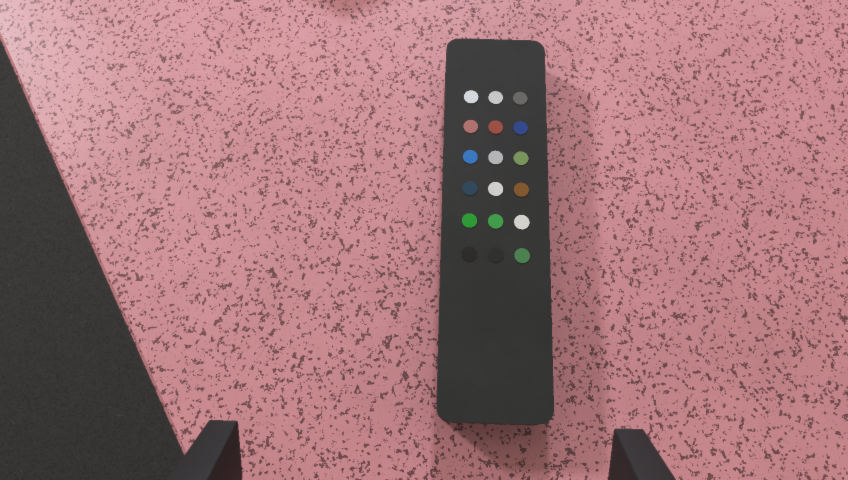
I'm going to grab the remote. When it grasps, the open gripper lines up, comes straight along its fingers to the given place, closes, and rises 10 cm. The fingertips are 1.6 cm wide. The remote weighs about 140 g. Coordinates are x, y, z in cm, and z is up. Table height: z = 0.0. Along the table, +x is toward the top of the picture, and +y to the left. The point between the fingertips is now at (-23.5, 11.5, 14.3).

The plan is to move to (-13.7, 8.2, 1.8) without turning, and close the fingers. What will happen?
It's held firmly, and lifts cleanly.

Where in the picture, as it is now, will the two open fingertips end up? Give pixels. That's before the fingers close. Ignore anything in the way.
(404, 223) and (591, 227)

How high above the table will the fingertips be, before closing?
1.8 cm
